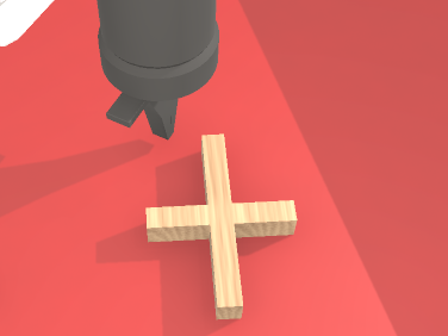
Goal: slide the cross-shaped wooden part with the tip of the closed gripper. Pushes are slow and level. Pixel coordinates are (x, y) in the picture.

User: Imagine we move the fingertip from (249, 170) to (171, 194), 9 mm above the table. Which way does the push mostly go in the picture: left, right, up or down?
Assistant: left

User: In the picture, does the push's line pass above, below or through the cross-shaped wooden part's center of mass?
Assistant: Above it

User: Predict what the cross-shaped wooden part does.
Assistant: It slides, and turns counterclockwise by about 40° (seen from above).
